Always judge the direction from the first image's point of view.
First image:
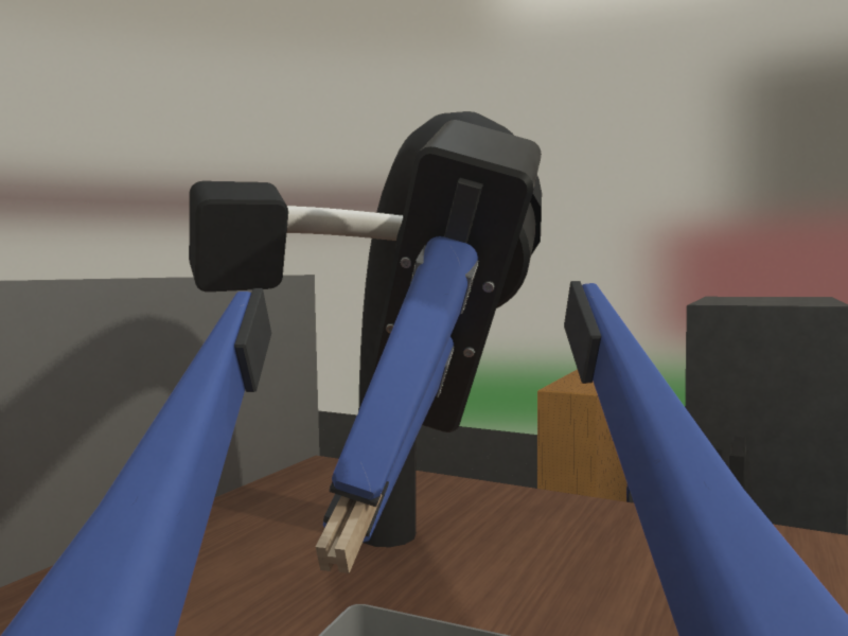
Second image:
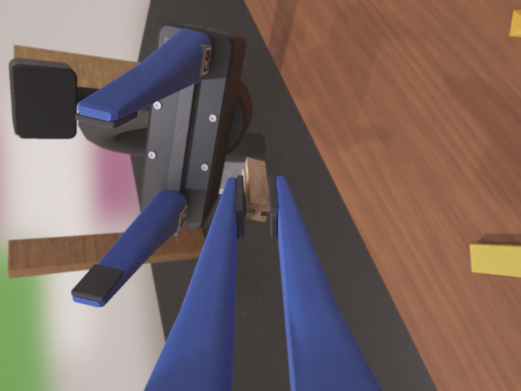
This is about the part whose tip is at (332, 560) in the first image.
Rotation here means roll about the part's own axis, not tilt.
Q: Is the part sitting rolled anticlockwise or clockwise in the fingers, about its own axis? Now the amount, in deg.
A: 19° anticlockwise

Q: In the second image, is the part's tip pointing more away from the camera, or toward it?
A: Away

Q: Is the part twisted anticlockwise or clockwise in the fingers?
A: Anticlockwise

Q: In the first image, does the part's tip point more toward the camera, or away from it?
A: Toward
